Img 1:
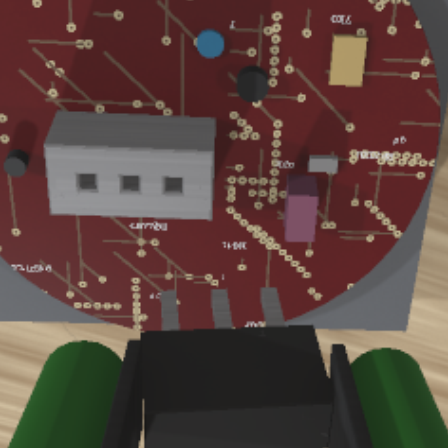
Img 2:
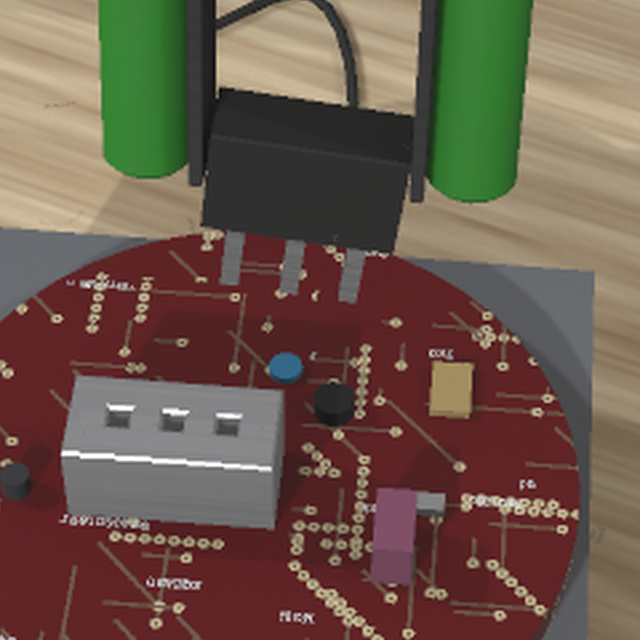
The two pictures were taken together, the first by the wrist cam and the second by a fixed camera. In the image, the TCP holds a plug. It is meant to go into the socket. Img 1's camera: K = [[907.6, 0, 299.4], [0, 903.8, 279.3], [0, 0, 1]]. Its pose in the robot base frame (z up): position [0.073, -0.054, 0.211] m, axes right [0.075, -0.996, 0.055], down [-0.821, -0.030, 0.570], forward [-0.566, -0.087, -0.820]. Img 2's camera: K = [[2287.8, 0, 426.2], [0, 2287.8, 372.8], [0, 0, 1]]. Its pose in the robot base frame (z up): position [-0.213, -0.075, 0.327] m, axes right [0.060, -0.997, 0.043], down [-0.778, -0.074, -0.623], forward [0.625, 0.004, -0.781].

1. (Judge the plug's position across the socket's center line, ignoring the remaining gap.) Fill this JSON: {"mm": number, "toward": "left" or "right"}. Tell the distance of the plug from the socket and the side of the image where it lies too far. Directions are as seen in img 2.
{"mm": 16.9, "toward": "right"}

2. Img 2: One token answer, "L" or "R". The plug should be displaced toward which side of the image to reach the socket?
L

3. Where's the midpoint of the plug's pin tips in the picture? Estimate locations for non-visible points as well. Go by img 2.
(288, 286)

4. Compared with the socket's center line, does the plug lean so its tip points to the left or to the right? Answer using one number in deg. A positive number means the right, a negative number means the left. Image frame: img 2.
-6

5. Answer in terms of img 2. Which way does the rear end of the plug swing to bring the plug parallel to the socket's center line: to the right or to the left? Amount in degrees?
6° left

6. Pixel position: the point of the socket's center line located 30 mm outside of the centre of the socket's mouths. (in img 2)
(163, 287)

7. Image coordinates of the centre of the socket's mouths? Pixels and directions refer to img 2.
(173, 420)

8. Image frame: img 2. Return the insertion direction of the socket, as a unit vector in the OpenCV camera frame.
[-0.04, 0.62, 0.78]

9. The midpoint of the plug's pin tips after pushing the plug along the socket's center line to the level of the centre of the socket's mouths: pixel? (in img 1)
(222, 193)

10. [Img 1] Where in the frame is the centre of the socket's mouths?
(130, 184)

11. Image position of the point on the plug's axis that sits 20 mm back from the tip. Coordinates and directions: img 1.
(231, 376)

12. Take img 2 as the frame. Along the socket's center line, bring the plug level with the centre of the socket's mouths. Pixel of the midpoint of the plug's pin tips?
(289, 435)

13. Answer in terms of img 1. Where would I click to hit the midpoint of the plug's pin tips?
(218, 295)

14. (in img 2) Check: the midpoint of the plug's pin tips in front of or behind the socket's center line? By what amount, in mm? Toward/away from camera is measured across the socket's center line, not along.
3.6 mm in front

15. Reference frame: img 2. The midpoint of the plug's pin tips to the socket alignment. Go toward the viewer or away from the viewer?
away

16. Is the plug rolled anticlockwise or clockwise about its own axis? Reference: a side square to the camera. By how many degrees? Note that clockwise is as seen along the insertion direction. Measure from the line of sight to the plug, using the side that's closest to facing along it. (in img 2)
1° anticlockwise

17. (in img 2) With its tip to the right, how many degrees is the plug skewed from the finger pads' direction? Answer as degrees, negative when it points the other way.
-6

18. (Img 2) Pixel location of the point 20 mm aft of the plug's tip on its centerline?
(304, 186)

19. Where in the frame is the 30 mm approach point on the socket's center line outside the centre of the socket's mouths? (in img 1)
(112, 274)

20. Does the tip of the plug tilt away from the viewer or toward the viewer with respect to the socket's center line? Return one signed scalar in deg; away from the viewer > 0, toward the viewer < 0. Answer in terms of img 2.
1
